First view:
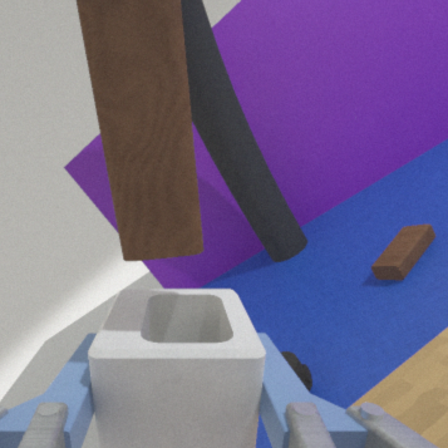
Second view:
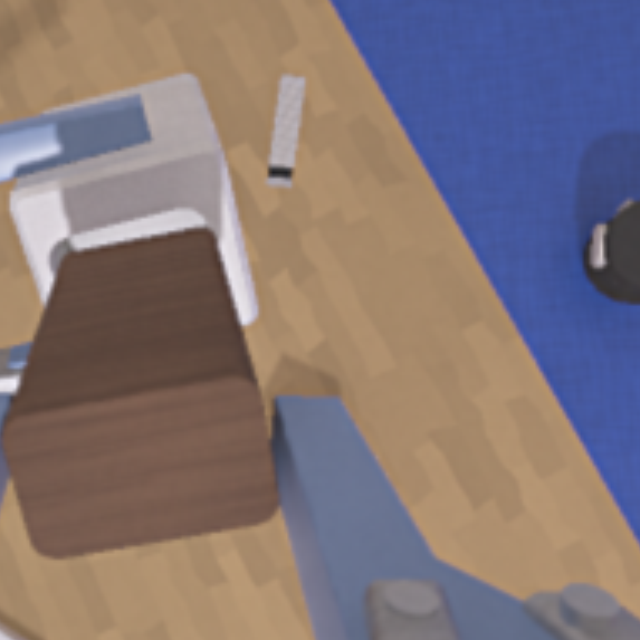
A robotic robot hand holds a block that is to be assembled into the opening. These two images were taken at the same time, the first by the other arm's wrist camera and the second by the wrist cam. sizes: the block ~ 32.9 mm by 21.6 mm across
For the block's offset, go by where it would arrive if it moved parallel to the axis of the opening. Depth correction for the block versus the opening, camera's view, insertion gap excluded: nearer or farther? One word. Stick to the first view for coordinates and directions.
nearer

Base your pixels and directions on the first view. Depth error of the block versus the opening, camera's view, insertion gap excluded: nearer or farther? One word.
farther

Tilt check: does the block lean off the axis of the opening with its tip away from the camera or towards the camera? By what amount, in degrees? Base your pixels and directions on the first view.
0°

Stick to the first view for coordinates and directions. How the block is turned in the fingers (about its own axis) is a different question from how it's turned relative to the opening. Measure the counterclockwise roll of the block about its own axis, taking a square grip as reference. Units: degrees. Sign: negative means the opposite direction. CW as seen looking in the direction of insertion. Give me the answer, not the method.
12

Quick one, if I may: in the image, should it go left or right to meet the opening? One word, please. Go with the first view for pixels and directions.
right
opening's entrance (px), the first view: (185, 314)
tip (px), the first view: (167, 245)
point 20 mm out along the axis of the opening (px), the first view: (186, 252)
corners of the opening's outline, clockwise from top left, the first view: (149, 294), (219, 294), (237, 343), (138, 343)
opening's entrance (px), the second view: (136, 274)
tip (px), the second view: (145, 287)
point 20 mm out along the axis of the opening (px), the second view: (137, 312)
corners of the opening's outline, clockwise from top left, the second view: (41, 243), (202, 203), (226, 304), (74, 341)
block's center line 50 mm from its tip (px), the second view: (143, 387)
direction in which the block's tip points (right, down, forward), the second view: [0.00, -0.35, 0.94]
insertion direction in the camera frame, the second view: [-0.02, -0.45, 0.89]
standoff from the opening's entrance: 21.3 mm
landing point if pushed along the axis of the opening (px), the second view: (143, 249)
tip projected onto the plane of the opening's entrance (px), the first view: (167, 310)

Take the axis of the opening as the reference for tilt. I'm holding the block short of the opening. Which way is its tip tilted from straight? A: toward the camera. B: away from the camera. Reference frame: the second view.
B

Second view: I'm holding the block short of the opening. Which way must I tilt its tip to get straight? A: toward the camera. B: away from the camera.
A

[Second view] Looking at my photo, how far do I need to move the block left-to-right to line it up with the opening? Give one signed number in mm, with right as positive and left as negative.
-1.9 mm
